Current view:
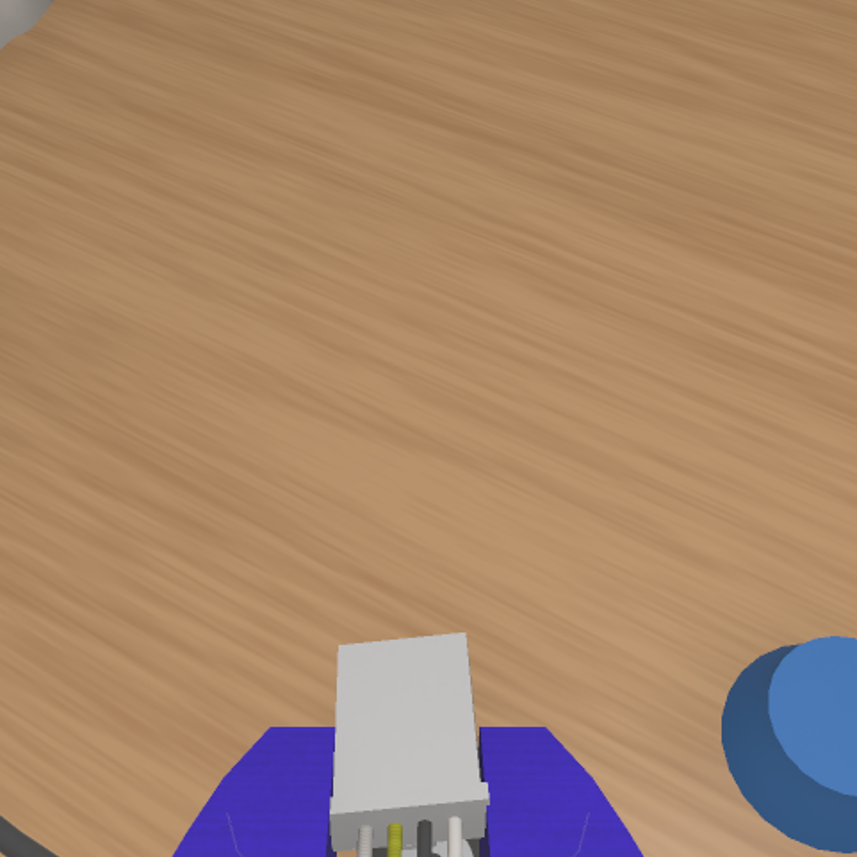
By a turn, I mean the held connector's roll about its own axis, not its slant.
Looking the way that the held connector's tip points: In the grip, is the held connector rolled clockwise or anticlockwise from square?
anticlockwise
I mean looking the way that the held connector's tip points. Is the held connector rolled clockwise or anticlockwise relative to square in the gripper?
anticlockwise
